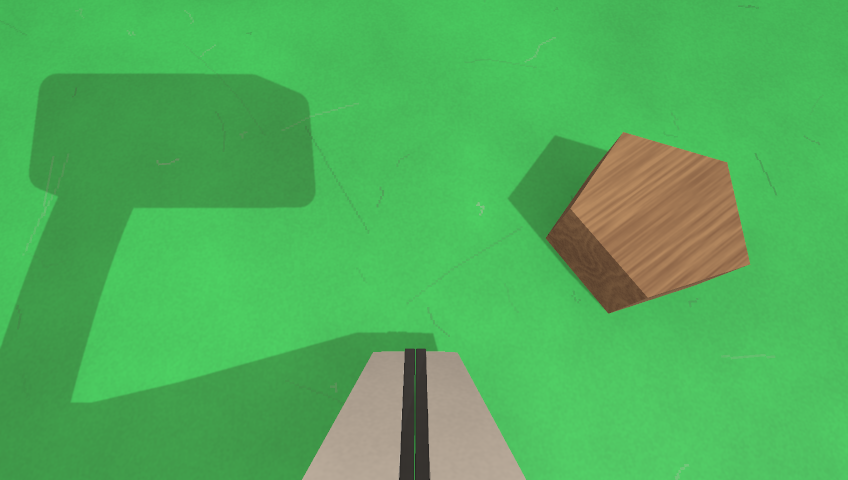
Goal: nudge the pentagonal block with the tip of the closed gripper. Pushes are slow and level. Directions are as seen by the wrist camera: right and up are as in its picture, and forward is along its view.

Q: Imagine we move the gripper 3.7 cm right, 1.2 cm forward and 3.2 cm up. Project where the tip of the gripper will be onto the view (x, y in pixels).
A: (579, 211)

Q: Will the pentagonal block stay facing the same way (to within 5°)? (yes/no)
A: no
